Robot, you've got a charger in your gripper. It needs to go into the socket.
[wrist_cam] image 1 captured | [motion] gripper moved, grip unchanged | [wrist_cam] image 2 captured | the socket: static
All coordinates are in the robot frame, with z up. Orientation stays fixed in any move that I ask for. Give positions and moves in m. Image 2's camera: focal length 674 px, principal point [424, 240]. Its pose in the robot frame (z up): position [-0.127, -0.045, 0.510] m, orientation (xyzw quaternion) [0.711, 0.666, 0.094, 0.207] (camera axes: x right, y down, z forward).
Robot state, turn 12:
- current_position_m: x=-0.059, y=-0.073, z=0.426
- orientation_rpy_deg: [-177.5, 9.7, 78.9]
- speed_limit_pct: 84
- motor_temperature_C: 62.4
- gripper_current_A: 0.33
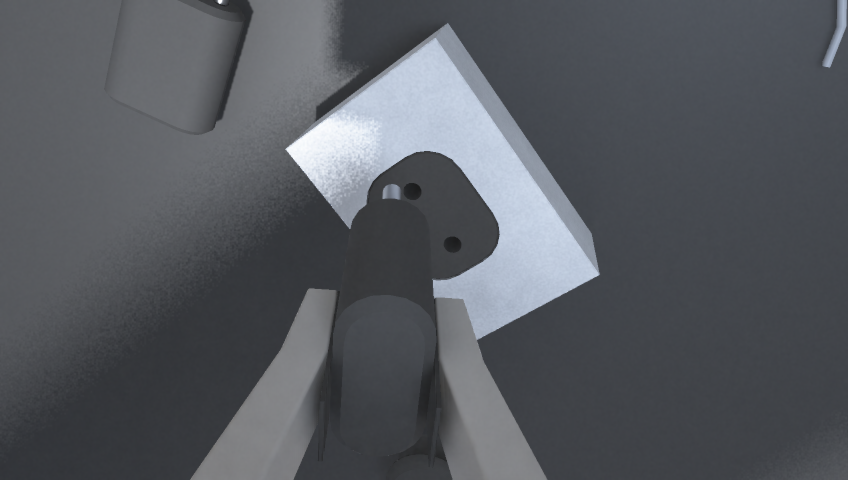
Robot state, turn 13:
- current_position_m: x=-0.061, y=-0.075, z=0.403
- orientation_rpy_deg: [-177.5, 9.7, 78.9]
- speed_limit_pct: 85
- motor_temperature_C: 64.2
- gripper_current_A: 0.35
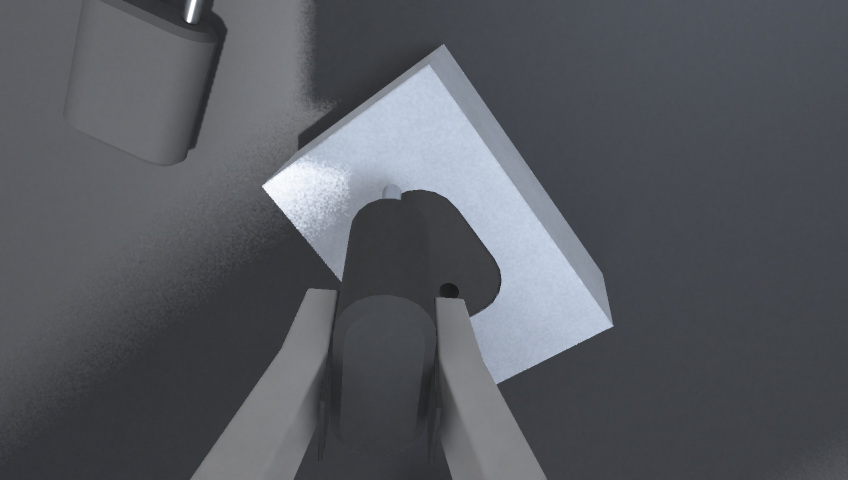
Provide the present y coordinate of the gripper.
-0.075
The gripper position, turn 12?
x=-0.059, y=-0.073, z=0.426
